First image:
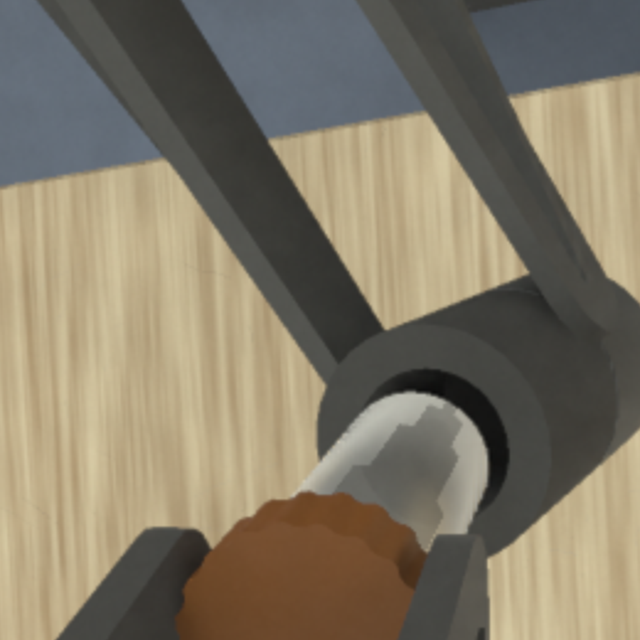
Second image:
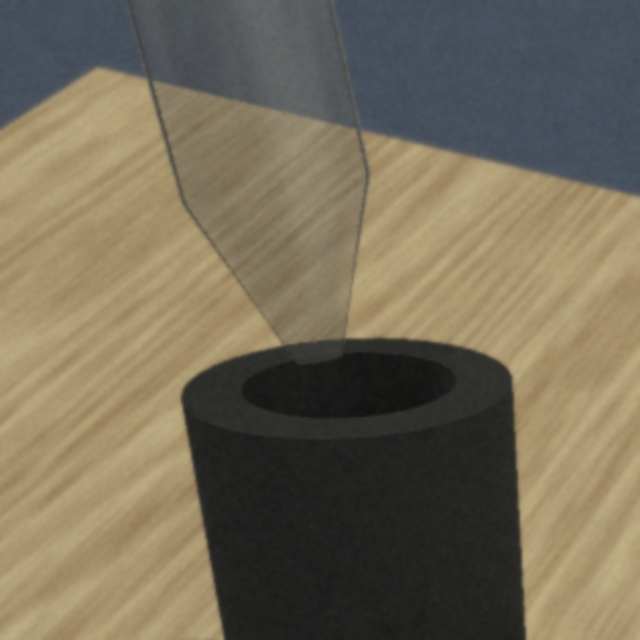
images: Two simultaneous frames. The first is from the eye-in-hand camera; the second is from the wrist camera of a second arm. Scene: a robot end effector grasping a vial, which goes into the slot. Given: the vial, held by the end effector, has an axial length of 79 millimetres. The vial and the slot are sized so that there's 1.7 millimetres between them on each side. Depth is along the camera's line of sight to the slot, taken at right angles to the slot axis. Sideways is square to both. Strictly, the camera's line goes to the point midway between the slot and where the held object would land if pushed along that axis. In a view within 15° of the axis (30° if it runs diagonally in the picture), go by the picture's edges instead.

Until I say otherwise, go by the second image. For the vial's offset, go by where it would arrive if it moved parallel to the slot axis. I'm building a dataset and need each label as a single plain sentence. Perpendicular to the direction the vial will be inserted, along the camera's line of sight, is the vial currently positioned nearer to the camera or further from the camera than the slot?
It is positioned nearer to the camera.
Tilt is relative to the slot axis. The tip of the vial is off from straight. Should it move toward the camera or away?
away
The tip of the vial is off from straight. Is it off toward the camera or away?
toward
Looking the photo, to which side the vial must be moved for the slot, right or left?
Right
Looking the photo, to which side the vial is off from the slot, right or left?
Left
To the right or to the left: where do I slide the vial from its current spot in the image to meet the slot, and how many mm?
To the right, 2.7 mm
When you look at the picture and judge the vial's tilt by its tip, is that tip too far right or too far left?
The tip is too far right.
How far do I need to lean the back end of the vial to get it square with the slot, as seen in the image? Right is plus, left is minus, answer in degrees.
7°
